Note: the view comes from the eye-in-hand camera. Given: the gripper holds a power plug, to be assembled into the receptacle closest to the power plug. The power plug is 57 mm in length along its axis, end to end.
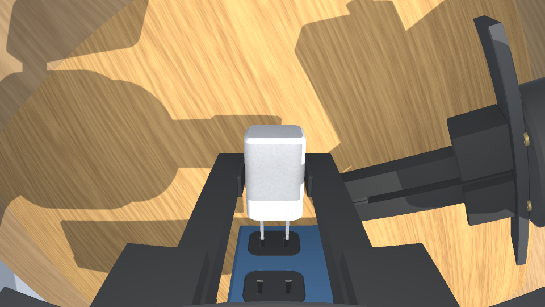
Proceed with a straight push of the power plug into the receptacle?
Yes. It's lined up and straight, so guide it straight in.
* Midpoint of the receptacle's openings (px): (274, 242)
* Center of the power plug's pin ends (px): (274, 236)
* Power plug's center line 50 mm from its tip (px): (274, 145)
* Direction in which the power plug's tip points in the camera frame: [0.00, 0.92, 0.39]
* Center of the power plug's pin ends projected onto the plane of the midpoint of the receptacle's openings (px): (274, 242)
